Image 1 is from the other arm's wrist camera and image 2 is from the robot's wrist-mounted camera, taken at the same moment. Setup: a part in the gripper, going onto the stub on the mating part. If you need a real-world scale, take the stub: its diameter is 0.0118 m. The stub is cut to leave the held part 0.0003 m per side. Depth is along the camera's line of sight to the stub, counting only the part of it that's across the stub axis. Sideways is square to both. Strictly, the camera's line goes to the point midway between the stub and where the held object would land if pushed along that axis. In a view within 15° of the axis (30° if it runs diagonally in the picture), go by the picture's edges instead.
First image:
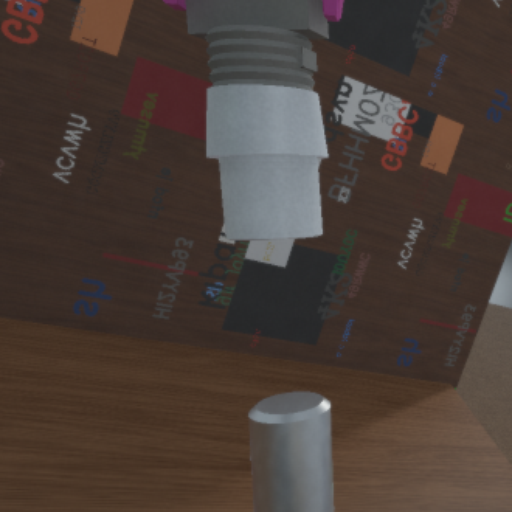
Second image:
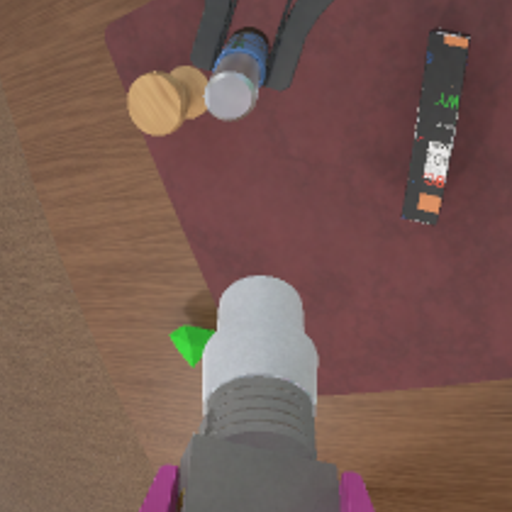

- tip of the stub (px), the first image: (290, 402)
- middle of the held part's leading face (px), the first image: (275, 237)
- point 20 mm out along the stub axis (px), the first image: (284, 277)
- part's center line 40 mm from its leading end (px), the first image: (260, 43)
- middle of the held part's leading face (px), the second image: (260, 308)
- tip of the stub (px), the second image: (229, 97)
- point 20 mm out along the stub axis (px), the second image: (219, 125)
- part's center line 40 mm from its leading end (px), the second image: (259, 457)
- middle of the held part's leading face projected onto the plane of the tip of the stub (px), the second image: (264, 256)
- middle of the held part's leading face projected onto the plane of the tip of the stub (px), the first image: (280, 337)
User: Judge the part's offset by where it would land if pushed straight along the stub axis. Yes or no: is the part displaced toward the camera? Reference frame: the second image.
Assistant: No
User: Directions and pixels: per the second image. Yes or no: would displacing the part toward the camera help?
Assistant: Yes
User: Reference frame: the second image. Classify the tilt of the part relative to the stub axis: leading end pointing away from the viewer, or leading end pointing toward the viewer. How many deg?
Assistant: toward, 2°
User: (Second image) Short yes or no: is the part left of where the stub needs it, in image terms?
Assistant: No
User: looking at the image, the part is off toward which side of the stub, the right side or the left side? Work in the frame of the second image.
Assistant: the right side
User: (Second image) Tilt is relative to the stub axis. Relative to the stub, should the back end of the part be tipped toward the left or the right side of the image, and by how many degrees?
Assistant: Toward the left side, 2 degrees
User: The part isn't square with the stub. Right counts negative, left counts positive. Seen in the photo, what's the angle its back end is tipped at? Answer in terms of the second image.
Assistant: -2°
